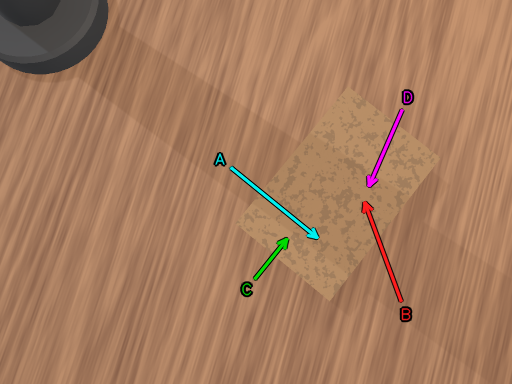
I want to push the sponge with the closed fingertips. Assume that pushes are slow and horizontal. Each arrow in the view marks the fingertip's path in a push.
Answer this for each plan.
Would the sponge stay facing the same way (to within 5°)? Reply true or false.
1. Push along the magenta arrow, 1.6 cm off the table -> false
